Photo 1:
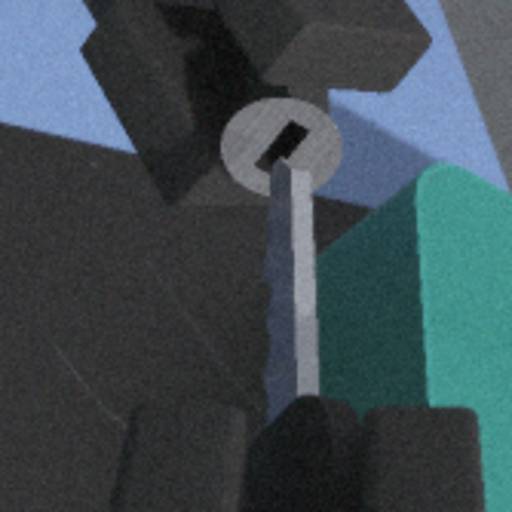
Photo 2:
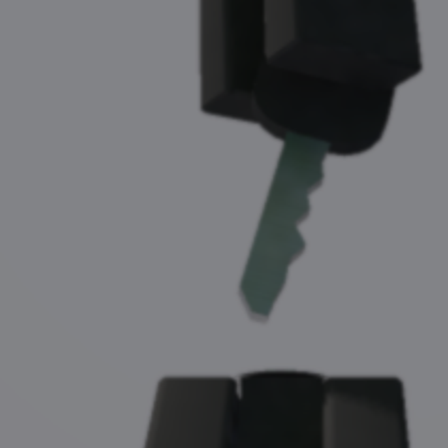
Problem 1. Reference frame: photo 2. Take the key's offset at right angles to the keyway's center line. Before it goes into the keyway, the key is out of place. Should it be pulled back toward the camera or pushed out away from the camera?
Pushed out
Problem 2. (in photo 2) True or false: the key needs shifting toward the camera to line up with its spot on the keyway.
False
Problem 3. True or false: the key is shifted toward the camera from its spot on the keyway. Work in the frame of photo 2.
True
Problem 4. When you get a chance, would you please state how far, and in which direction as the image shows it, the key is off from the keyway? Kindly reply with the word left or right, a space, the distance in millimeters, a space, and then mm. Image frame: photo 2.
left 3 mm
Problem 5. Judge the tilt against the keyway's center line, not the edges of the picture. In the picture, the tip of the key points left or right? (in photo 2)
left
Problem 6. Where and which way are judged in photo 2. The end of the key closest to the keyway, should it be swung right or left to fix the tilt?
It should be swung right.
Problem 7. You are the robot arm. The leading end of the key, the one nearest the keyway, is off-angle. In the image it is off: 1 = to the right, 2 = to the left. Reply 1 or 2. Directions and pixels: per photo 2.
2
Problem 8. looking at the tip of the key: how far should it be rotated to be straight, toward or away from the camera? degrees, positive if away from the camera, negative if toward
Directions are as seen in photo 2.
+12°
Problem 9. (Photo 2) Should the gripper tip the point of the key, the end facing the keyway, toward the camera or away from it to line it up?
Away from it
